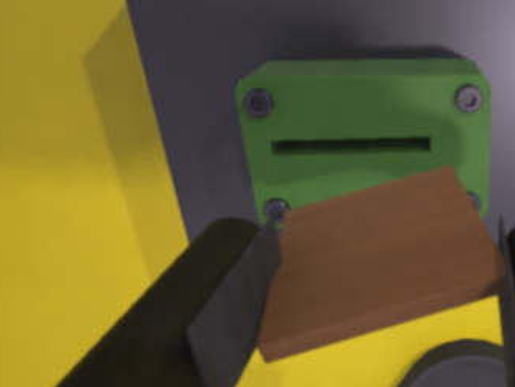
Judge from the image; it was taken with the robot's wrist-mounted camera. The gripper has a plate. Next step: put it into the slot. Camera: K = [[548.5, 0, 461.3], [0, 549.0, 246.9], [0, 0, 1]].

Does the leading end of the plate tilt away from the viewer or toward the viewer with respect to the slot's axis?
away
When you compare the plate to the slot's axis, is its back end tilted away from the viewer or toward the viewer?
toward
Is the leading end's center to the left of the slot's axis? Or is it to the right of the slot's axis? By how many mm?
right, 7.0 mm
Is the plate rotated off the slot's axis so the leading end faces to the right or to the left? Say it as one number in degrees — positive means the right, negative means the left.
-6
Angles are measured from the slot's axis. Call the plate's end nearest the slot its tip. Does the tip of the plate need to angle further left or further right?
Further right
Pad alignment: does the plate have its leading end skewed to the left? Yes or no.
yes
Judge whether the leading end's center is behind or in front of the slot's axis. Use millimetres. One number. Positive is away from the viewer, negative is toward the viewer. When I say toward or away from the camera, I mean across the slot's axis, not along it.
4.4
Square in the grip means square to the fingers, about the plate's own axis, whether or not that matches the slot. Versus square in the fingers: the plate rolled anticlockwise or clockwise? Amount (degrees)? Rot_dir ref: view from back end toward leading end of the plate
anticlockwise, 12°
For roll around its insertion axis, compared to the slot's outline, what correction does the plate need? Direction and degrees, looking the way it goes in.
Clockwise 12°
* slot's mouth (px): (351, 146)
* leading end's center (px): (371, 193)
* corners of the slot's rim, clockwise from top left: (269, 141), (430, 137), (430, 152), (272, 156)
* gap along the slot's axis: 15.9 mm
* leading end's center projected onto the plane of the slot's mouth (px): (375, 169)
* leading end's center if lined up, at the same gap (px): (344, 168)
